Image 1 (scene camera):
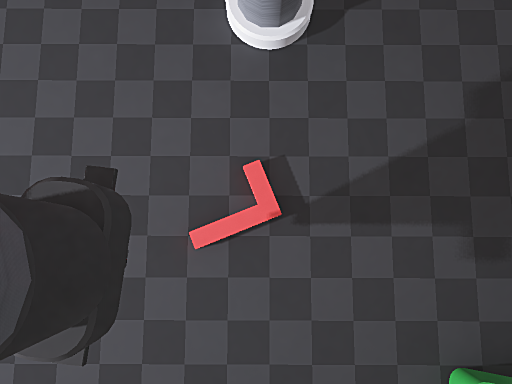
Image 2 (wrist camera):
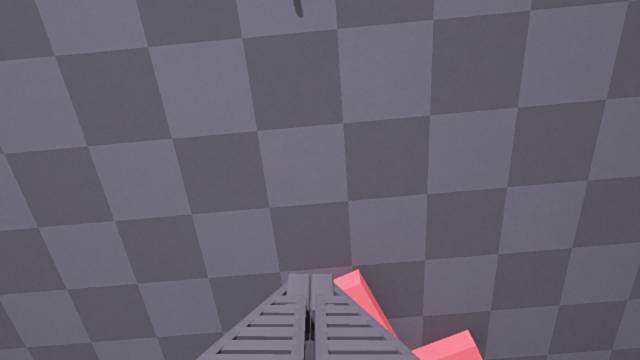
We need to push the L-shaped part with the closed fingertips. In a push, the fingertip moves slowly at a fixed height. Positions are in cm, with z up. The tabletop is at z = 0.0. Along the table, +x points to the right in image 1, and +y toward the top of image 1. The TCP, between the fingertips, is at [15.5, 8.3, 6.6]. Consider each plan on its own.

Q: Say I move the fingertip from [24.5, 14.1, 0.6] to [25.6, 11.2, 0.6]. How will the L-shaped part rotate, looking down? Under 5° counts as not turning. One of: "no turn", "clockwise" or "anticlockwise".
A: no turn

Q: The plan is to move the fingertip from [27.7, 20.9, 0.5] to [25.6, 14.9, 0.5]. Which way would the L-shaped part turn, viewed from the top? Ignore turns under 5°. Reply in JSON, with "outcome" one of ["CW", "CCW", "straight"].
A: {"outcome": "straight"}

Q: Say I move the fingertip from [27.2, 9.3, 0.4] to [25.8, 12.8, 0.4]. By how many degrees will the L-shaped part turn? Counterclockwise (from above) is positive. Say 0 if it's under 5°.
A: 27

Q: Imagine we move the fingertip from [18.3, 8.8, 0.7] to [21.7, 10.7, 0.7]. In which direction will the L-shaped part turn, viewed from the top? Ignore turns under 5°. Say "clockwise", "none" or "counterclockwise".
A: none

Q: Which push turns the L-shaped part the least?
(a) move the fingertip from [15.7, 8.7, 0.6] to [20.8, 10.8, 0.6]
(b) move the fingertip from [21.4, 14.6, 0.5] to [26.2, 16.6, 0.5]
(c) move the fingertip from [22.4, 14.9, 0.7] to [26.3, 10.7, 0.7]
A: (a)

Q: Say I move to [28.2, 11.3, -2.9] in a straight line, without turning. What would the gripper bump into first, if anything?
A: The L-shaped part

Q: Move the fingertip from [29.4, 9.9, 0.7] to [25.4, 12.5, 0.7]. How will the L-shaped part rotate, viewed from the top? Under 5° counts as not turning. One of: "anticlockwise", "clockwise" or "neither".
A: anticlockwise

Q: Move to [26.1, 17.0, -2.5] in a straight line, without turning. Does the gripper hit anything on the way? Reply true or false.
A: true

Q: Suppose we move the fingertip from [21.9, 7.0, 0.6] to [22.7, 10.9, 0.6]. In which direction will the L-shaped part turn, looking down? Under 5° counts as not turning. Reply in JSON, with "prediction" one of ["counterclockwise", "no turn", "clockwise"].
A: {"prediction": "clockwise"}
